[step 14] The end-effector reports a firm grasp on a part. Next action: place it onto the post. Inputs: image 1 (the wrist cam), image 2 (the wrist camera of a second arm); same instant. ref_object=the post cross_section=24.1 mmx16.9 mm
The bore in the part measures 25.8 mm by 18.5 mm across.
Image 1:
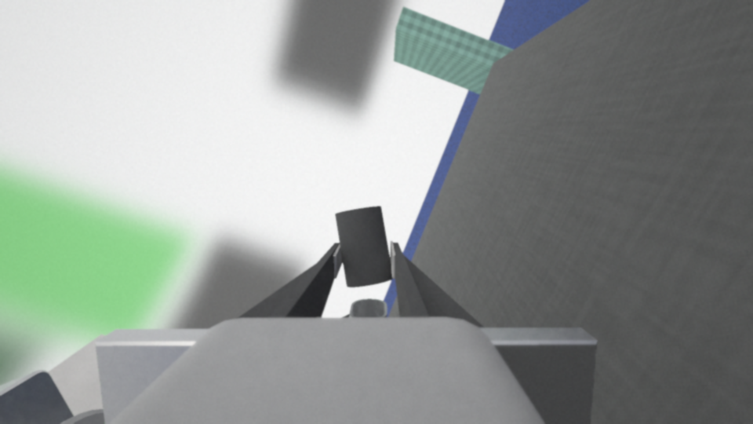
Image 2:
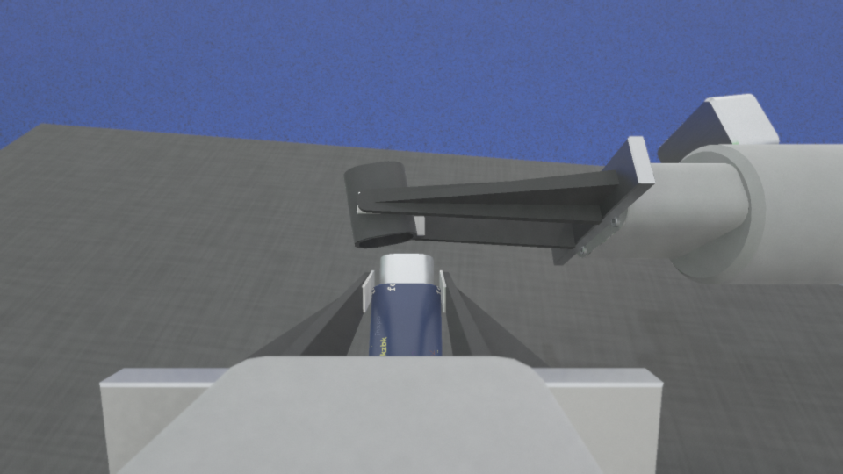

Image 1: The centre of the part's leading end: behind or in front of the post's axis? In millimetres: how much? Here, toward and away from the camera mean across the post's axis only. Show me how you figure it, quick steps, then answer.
Image 1: leading end at (370, 281), post at (368, 308)
Image 2: leading end at (386, 240), post at (407, 260)
Let g be the gap along the axis, d the offset away from image 1's camera, and s the offset to the right in image 1
s ≈ 1.0 mm
In image 1 it looks 12.8 mm out along the axis: 0.92 g + 0.4 d = 12.8
In image 2 it looks -9.8 mm across the axis (right is positive): -1.0 d + 0.01 s = -9.8
Solving: g = 9.6 mm, d = 9.8 mm
Answer: Behind, 9.8 mm
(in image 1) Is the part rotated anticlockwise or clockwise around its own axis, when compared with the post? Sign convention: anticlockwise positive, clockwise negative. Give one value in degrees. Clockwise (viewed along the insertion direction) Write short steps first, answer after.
Across its leading end, its midline runs from (347, 284) to (393, 277)
Matched to the post, that would run from (347, 284) to (393, 277)
So it's rolled about 0°
Answer: 0
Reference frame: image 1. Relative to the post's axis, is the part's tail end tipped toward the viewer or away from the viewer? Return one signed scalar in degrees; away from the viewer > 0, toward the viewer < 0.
11
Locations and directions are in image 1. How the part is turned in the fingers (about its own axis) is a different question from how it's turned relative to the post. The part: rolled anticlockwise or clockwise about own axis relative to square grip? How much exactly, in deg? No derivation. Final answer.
Clockwise, 1°
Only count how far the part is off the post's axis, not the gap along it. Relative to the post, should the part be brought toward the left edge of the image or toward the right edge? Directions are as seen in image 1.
It should be brought toward the left edge.
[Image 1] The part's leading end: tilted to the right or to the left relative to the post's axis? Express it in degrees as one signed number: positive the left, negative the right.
-9
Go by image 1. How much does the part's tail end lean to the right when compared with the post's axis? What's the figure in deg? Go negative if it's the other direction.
-9
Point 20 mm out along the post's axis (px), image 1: (368, 266)
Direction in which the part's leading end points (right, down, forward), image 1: [0.17, 0.98, -0.06]
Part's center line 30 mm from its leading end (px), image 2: (376, 181)
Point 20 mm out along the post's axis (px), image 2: (407, 220)
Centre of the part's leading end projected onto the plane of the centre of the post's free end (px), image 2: (385, 260)
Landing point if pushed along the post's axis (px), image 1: (370, 300)
